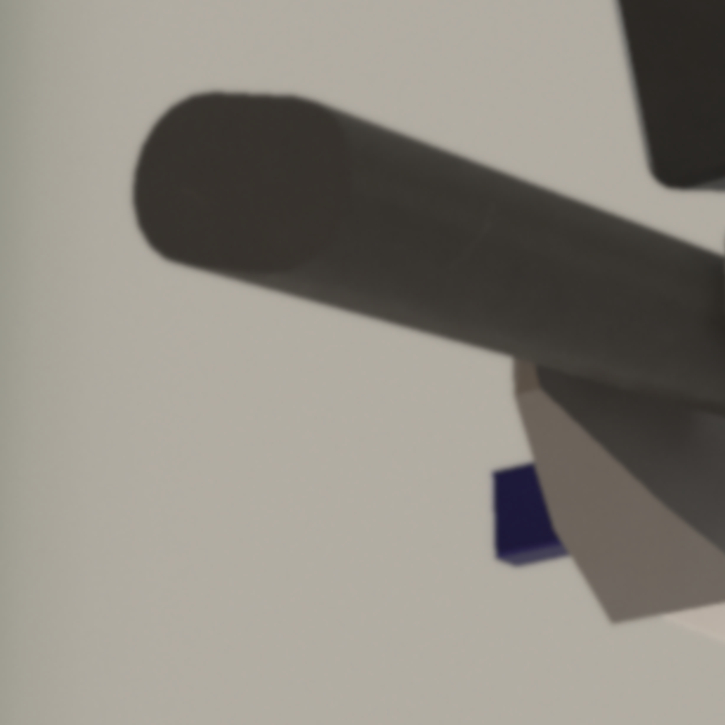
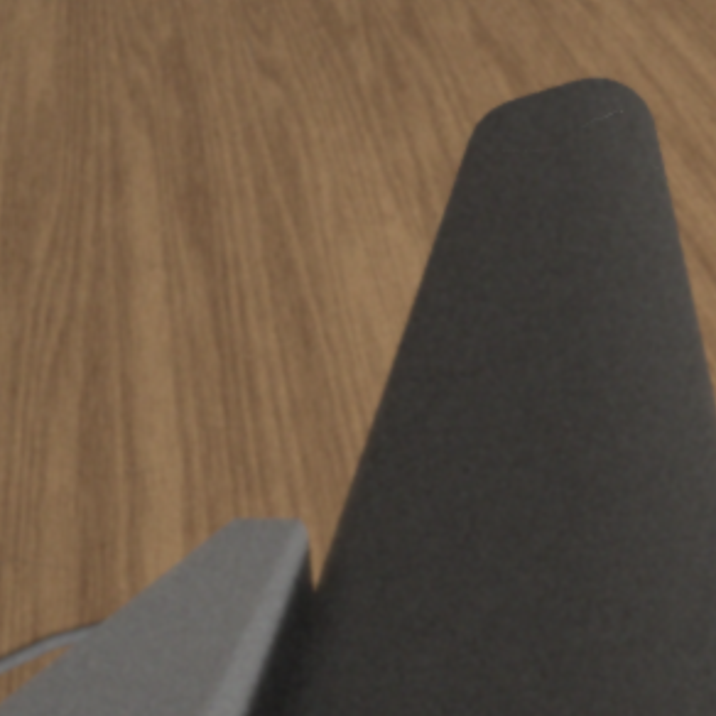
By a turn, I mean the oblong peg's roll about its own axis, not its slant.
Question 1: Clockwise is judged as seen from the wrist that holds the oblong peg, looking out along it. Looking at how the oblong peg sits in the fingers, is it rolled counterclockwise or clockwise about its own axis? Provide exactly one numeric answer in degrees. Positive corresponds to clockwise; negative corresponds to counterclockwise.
-18
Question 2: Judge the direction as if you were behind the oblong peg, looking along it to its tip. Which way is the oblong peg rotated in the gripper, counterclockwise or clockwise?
Counterclockwise
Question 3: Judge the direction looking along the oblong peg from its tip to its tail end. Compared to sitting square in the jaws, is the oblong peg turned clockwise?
Yes
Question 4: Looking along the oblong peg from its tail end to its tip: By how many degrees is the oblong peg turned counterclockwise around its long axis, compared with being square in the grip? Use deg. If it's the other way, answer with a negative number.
+18
